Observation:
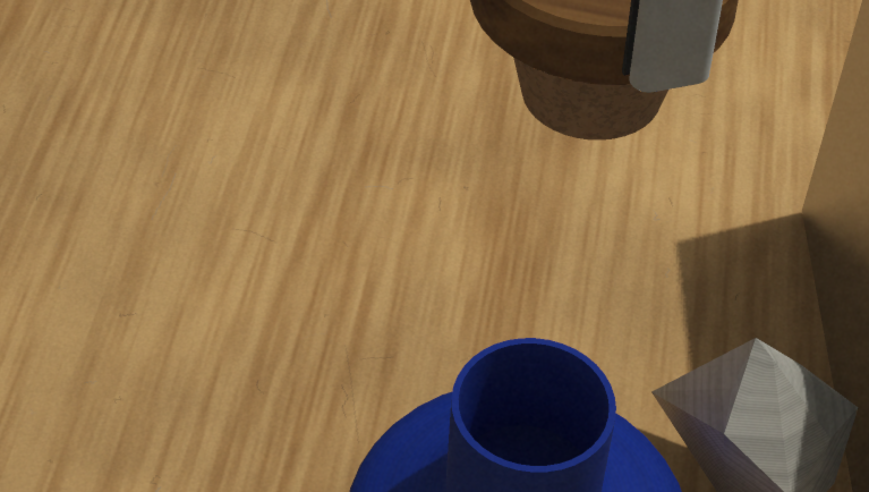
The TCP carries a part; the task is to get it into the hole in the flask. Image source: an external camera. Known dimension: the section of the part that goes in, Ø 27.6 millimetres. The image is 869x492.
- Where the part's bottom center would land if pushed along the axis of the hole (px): (550, 385)
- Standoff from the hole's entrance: 75 mm
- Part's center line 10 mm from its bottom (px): (597, 41)
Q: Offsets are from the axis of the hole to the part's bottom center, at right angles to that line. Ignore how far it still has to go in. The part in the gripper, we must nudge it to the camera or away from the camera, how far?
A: To the camera, 5 mm.
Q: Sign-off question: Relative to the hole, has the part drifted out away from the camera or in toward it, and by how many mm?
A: Out away from the camera, 5 mm
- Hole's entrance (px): (533, 403)
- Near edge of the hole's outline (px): (525, 465)
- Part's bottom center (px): (591, 92)
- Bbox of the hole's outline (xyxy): [458, 343, 608, 465]
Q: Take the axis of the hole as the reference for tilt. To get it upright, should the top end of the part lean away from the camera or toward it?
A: toward
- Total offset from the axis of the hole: 5 mm
